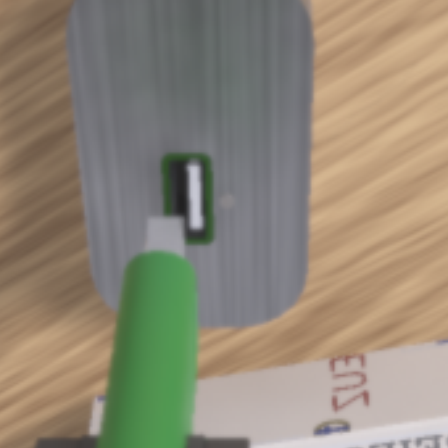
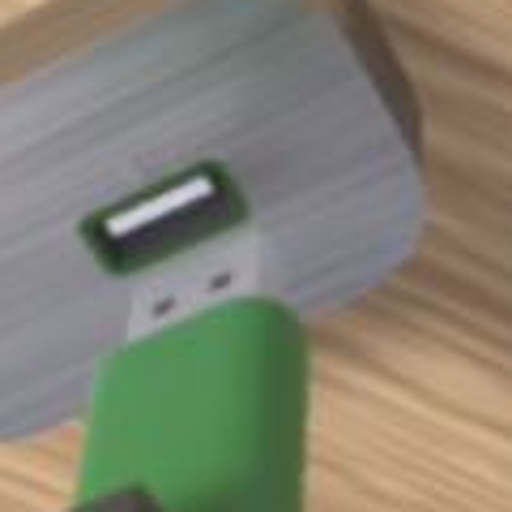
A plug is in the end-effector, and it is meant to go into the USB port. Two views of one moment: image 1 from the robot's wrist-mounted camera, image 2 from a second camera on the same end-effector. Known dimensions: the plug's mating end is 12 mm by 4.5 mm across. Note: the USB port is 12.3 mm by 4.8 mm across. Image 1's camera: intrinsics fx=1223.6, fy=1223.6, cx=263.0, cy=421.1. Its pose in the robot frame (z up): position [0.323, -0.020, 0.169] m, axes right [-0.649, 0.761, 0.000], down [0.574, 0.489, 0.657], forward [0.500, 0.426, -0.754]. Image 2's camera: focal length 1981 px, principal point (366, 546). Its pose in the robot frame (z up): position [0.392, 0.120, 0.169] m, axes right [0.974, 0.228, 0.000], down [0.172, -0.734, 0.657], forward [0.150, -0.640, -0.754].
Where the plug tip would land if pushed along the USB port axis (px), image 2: (216, 225)
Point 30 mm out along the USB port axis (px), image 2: (131, 439)
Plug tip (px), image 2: (210, 276)
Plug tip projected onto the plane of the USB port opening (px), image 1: (171, 223)
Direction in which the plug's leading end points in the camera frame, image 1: [0.00, -0.66, 0.75]
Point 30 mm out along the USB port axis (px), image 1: (176, 333)
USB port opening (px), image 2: (163, 219)
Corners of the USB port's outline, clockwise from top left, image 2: (86, 226), (212, 167), (240, 212), (116, 269)
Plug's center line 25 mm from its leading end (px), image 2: (190, 468)
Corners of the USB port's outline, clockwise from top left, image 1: (168, 159), (204, 159), (207, 239), (172, 239)
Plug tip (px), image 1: (167, 254)
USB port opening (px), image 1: (188, 200)
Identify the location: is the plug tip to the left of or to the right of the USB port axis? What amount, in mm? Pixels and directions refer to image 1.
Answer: Left, 2.0 mm
